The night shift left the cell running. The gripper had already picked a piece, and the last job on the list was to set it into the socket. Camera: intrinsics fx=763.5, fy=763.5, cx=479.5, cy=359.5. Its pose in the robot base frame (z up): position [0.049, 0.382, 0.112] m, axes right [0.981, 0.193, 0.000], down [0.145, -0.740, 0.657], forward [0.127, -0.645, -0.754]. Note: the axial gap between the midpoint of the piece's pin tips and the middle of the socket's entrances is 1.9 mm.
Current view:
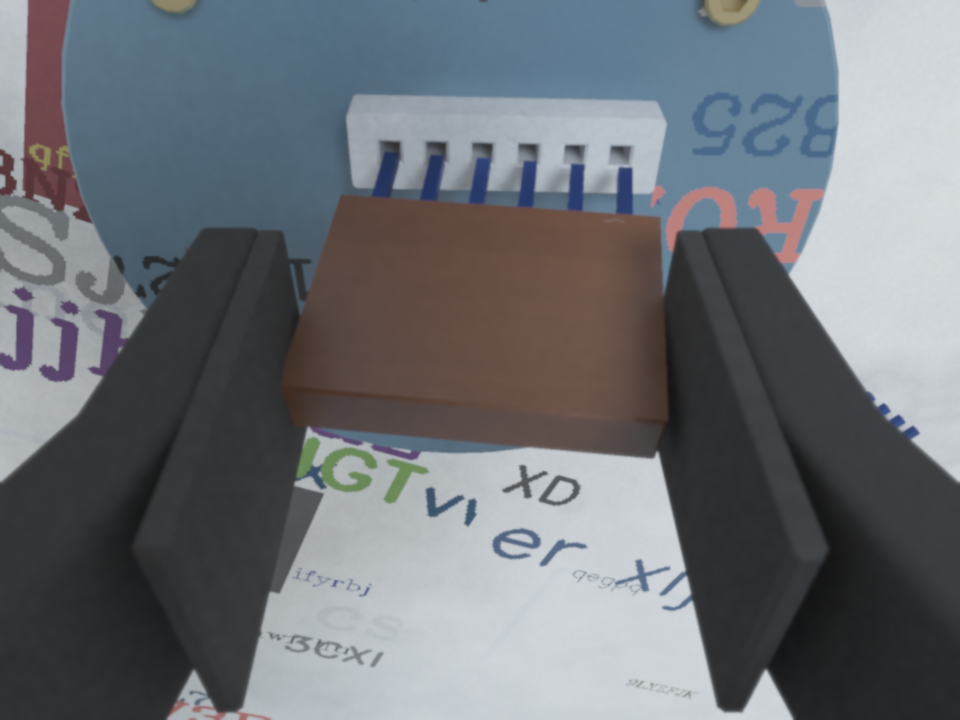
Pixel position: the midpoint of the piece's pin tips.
(507, 164)

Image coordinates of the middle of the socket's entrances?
(505, 154)

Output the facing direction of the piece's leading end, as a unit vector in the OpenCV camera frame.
[0.11, -0.80, 0.59]

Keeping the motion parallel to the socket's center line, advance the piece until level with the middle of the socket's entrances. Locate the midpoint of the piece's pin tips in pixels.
(506, 157)

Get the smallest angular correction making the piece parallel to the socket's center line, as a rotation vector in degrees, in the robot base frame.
[-13, 4, 0]

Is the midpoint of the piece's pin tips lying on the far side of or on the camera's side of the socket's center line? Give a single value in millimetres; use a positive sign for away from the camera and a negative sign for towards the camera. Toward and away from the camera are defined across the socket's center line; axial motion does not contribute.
0.3

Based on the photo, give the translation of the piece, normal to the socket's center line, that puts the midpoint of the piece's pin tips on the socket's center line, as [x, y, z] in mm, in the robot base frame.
[-0.2, 0.3, 0.0]

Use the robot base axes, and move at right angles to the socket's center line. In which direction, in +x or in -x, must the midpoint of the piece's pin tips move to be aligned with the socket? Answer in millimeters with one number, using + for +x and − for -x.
-0.2

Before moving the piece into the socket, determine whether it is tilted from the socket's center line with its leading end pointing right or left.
right

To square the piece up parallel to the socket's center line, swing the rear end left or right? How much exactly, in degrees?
right, 7°

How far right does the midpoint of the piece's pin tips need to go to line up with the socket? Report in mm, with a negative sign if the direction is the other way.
-0.1

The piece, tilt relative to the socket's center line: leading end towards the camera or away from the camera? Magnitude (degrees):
towards, 12°

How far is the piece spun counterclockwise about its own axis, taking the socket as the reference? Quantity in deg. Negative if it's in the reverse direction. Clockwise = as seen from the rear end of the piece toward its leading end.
1
